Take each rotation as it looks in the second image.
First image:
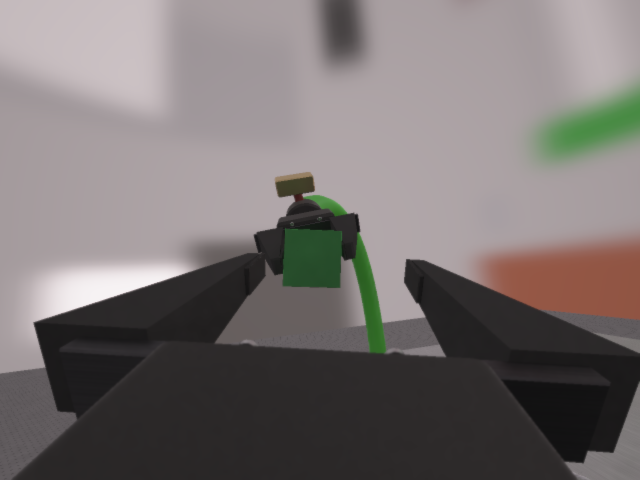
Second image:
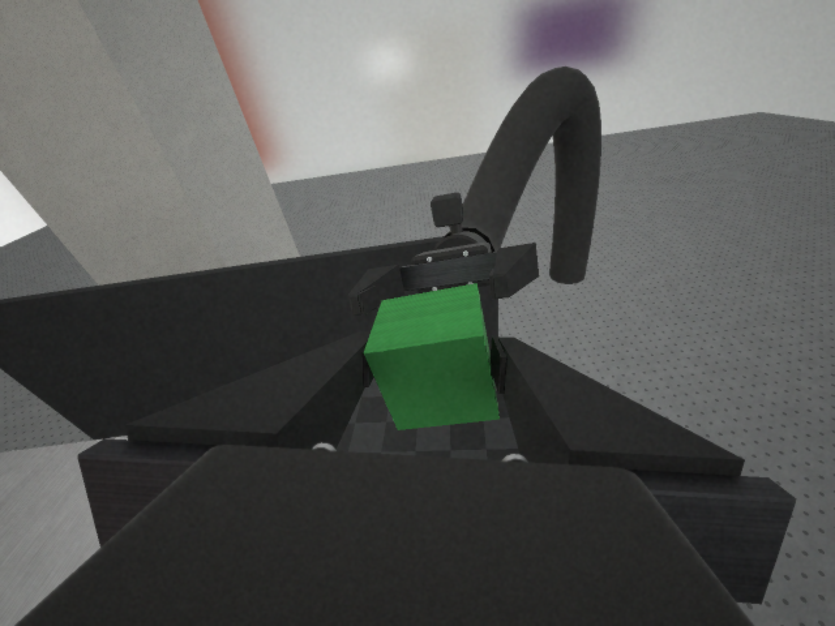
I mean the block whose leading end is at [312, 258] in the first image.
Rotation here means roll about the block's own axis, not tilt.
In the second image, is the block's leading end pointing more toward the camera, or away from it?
Away
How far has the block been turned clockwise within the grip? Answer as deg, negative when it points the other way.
-14
